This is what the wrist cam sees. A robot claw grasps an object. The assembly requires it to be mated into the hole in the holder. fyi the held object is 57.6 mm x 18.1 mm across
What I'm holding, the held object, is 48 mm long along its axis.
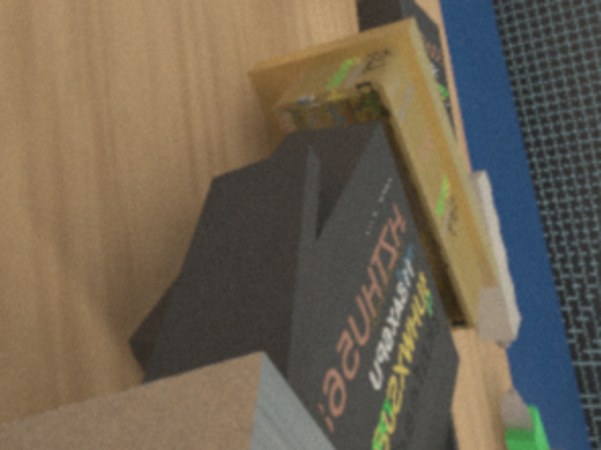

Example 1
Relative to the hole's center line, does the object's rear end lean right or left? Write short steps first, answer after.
Leading end at [381, 249]
30 mm back along its center line: [329, 386]
If it were straight, that would be at [338, 385]
The difference has a component of 8.4 px left
At about 6.72 px/mm, that's 8.4 / 6.72 = 1.2 mm
Its rear end leans asin(1.2 / 30) = 2° that way, so its leading end points right
Answer: left
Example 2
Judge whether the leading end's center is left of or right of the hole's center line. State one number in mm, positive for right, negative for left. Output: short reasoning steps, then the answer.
Leading end at [381, 249], hole at [379, 224]
Gap along the axis ≈ 9.1 mm
Pushed straight in, it lands at [390, 219]
Its miss has a component of 9.3 px right
Scale that way ≈ 4.8 px/mm
Offset = 9.3 / 4.8 = 1.9 mm
Answer: 1.9
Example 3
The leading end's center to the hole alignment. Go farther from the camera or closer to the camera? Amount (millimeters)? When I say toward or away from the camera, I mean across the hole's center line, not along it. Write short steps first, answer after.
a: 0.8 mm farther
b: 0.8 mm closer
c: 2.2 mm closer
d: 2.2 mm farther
Leading end at [381, 249], hole at [379, 224]
Gap along the axis ≈ 9.1 mm
Pushed straight in, it lands at [390, 219]
Its miss has a component of 7.9 px closer to the camera
Scale that way ≈ 3.59 px/mm
Offset = 7.9 / 3.59 = 2.2 mm
Answer: d
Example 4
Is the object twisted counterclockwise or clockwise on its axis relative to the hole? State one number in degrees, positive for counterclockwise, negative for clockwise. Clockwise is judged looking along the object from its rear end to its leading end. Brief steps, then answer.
Across its leading end, its midline runs from [344, 250] to [420, 248]
Matched to the hole, that would run from [345, 251] to [419, 246]
So it's rolled about 3° clockwise
Answer: -3
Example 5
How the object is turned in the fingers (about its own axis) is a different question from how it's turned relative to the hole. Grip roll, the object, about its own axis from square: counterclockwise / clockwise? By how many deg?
clockwise, 3 degrees
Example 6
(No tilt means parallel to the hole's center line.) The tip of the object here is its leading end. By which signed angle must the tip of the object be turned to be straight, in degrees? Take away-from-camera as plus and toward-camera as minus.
+2°
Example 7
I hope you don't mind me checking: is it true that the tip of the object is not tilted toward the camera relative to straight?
No
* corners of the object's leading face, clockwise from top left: [297, 133], [378, 123], [454, 351], [383, 346]
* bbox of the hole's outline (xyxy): [286, 94, 462, 325]
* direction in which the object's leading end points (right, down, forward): [0.33, -0.48, 0.81]
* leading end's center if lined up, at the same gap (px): [369, 253]
